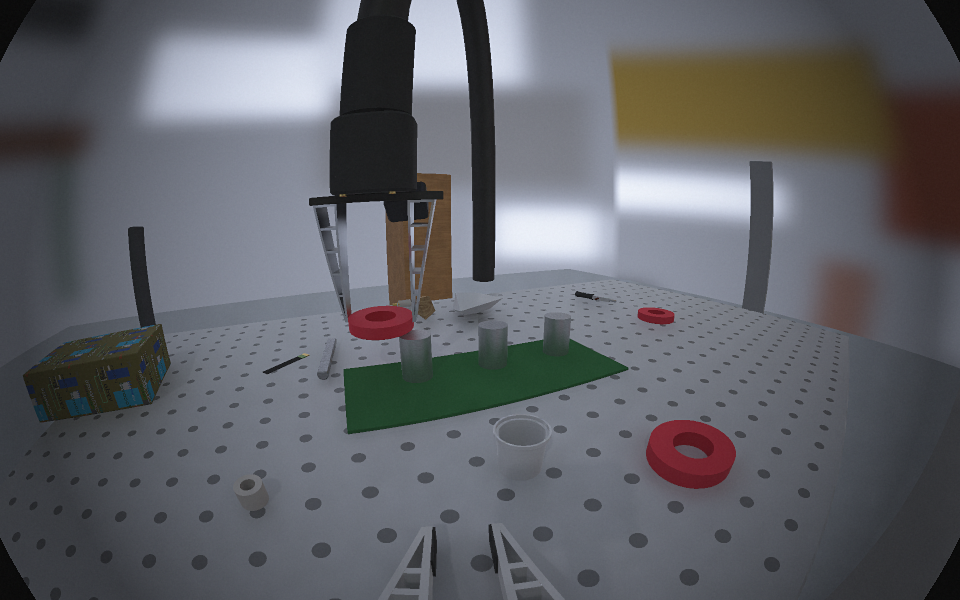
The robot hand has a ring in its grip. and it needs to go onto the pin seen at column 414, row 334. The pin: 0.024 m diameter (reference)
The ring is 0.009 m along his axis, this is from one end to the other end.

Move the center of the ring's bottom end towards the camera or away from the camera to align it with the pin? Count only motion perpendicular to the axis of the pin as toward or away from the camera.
towards
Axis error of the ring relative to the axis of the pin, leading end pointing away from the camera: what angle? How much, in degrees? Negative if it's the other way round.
4
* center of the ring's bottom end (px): (381, 327)
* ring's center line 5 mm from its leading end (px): (380, 321)
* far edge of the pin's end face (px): (413, 329)
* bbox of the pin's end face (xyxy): [398, 329, 430, 340]
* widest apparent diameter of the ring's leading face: 64 px
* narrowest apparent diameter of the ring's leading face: 24 px
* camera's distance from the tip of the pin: 25.0 cm
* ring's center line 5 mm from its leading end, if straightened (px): (381, 321)
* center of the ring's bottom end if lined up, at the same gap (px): (414, 331)
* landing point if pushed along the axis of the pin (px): (381, 330)
